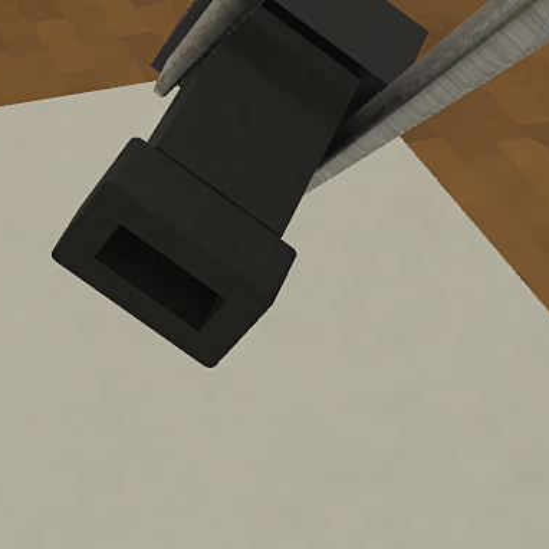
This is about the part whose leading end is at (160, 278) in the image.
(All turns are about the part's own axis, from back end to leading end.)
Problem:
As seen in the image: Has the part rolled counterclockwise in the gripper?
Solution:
Yes

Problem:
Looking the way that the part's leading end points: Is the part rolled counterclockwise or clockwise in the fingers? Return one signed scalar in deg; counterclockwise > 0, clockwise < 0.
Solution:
-8
